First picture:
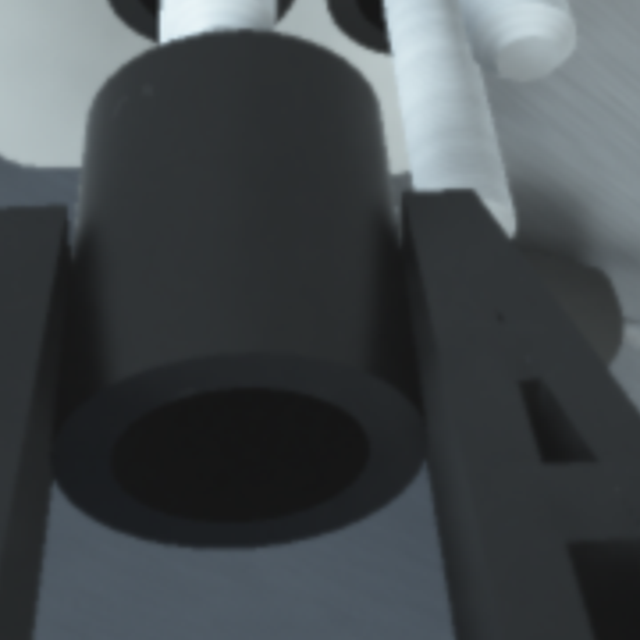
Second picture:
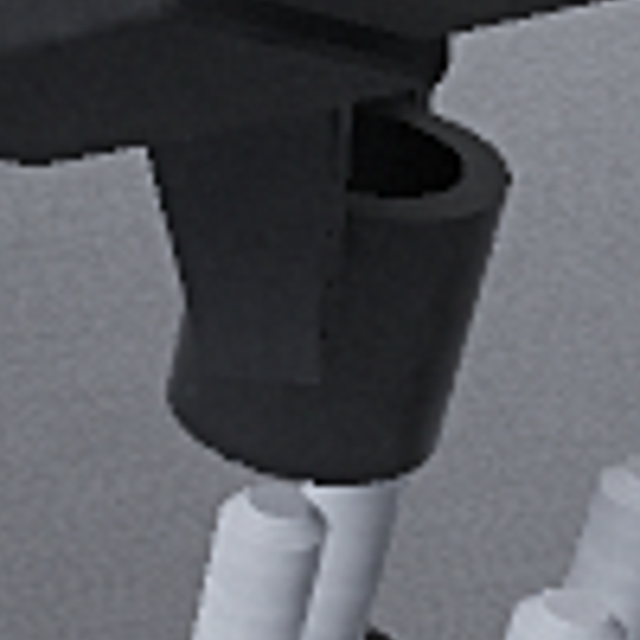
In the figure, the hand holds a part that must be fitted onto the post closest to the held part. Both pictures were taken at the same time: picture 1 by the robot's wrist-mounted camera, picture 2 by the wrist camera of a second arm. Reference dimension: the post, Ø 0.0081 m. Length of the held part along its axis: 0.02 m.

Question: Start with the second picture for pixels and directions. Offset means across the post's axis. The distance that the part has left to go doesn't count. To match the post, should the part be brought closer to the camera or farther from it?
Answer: Closer
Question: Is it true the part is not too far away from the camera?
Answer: No
